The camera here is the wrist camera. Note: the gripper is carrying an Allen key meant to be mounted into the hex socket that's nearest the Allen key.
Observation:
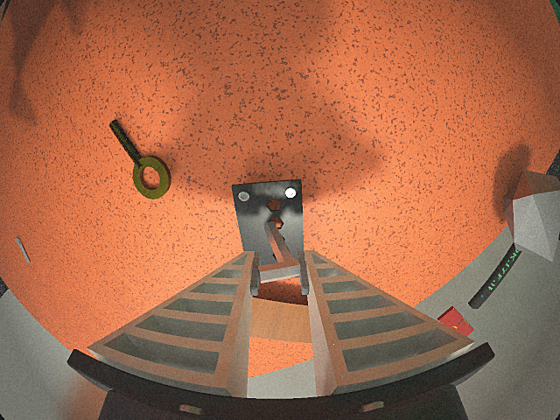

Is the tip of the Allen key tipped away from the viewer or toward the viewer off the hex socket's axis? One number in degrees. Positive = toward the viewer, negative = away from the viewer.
-1
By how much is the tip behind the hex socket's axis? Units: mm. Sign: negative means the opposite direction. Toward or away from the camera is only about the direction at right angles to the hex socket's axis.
1
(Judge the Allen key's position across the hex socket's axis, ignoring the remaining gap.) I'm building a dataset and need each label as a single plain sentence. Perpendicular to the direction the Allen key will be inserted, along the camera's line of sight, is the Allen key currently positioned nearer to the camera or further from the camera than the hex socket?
It is positioned further from the camera.
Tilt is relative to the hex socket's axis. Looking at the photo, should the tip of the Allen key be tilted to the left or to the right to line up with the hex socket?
To the right.
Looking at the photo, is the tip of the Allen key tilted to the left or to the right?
To the left.
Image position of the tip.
[270, 226]
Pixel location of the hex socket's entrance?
[276, 223]
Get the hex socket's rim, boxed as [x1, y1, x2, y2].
[269, 218, 282, 229]
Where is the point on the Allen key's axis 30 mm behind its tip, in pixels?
[287, 263]
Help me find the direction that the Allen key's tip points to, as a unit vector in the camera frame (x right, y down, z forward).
[-0.26, -0.42, 0.87]
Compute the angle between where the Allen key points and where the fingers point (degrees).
14 deg
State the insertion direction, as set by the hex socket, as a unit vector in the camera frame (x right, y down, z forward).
[-0.01, -0.44, 0.90]
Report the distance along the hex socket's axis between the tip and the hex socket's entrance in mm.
1 mm
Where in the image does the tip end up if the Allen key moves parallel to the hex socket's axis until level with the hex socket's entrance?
[270, 225]
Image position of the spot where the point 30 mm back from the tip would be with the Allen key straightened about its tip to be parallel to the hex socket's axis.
[268, 265]
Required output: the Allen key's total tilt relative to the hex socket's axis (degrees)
14 deg
